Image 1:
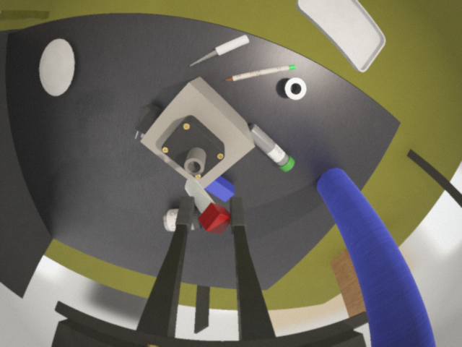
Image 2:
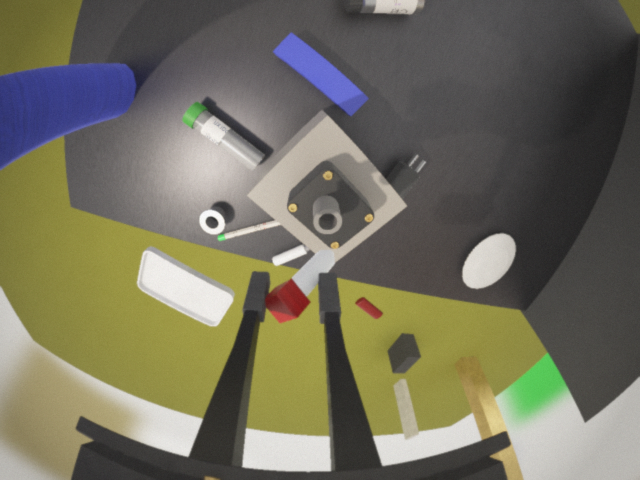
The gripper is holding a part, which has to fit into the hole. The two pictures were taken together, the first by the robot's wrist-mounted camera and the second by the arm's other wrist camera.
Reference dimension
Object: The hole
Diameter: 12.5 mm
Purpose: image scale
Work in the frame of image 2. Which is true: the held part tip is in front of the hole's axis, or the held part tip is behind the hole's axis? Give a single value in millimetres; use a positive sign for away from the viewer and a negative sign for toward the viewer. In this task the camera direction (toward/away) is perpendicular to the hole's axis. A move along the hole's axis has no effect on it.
+4.6

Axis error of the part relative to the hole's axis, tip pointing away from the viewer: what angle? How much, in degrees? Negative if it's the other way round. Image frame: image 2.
+5.6

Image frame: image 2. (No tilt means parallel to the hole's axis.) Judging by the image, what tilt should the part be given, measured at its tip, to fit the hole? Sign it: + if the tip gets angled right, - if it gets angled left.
-29.9°
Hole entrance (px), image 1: x=194, y=167
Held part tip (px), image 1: x=188, y=181
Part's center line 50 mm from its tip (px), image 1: x=219, y=223
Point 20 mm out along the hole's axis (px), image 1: x=190, y=179
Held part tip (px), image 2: x=330, y=252
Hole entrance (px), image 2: x=327, y=221
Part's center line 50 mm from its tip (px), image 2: x=279, y=308
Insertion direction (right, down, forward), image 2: [-0.02, -0.52, 0.85]
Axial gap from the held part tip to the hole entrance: 28.8 mm
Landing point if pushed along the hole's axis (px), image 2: x=327, y=228
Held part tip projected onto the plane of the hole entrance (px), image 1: x=193, y=162

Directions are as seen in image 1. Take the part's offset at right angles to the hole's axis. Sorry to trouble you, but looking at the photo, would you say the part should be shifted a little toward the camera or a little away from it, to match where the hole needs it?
away

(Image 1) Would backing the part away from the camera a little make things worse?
No
